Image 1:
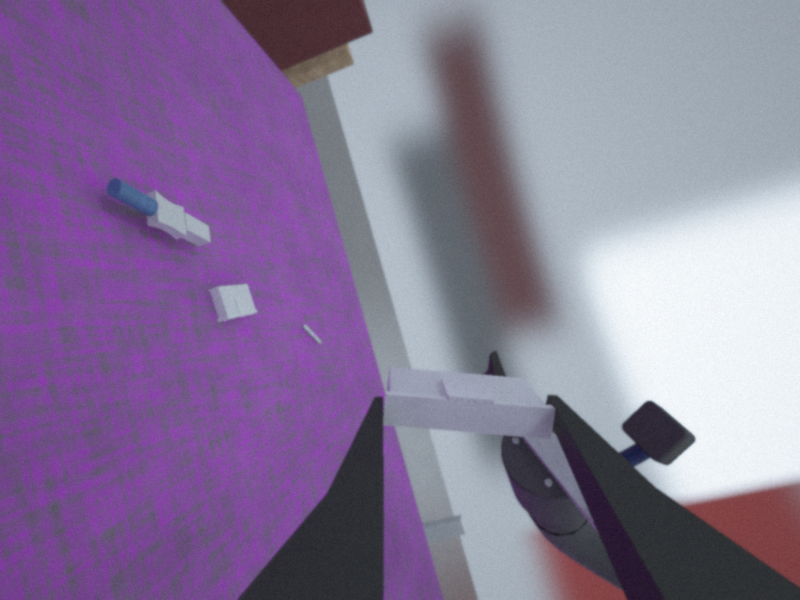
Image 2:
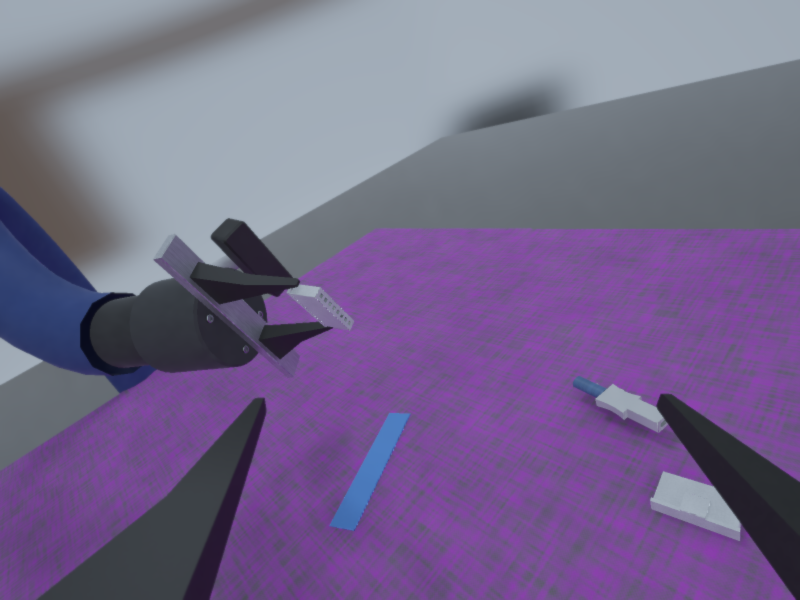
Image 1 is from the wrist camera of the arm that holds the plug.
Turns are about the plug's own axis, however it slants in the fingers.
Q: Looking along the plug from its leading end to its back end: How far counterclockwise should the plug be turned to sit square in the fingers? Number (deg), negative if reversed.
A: -5.4

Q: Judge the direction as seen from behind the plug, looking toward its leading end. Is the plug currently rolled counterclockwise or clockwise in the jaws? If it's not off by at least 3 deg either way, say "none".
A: clockwise

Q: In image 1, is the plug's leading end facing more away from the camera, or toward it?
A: away

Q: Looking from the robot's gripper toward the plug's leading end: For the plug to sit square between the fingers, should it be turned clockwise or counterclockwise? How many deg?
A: 5.4 deg counterclockwise
